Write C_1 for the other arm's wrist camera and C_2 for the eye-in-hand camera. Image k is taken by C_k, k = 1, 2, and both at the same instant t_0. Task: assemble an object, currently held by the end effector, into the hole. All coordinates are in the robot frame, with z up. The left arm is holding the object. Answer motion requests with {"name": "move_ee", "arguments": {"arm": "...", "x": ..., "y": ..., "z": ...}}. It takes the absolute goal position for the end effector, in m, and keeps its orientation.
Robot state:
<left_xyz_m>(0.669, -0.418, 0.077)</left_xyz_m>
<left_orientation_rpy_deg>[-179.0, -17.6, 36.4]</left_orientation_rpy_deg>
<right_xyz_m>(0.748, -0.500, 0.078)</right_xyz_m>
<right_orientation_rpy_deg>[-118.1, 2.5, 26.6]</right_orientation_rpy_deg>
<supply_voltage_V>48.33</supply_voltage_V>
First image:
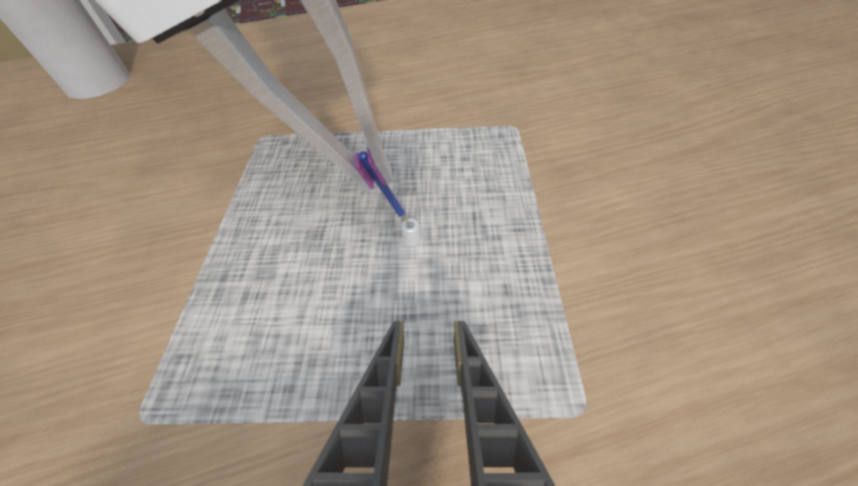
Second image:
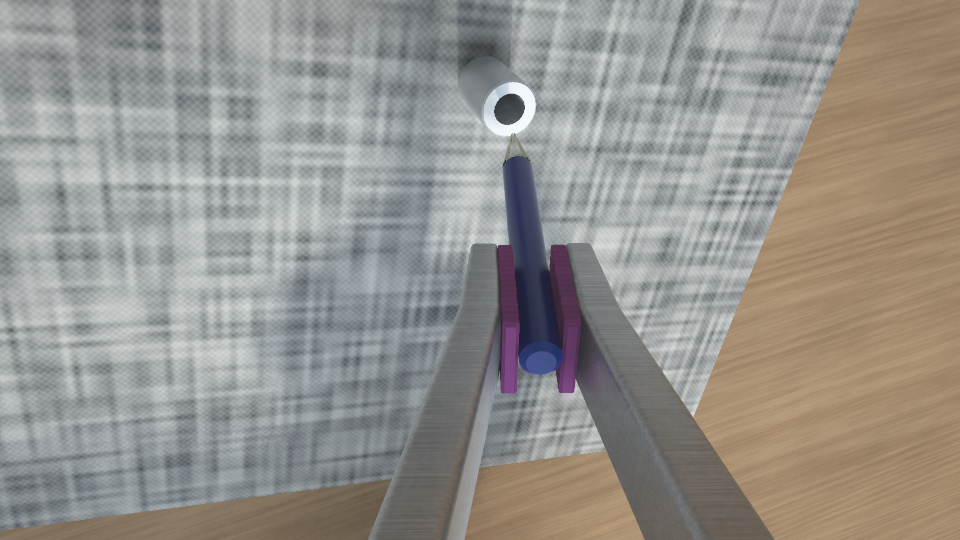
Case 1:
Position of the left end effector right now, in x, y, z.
(0.669, -0.418, 0.077)

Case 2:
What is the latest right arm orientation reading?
[-118.1, 2.5, 26.6]

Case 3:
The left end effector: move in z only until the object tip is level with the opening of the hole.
{"name": "move_ee", "arguments": {"arm": "left", "x": 0.669, "y": -0.418, "z": 0.073}}
